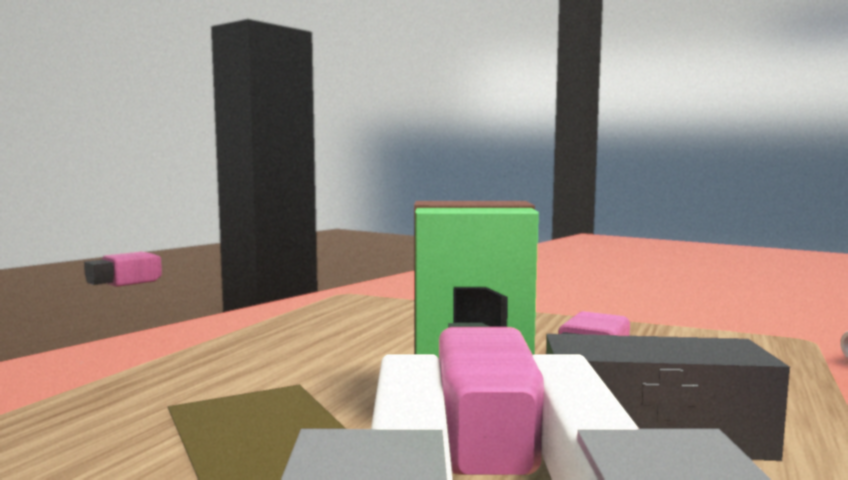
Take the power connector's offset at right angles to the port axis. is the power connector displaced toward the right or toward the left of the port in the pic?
toward the left

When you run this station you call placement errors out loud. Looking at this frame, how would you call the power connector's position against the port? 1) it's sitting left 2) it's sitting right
1

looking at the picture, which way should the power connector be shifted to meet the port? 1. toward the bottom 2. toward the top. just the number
2

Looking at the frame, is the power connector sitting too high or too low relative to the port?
Too low

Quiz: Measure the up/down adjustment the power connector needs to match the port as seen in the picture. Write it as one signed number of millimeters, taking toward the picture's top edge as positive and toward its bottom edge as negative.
+3.5 mm

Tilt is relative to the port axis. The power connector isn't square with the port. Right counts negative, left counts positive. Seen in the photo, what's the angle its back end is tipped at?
-2°

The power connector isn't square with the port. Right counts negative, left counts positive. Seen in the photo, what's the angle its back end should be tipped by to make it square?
2°
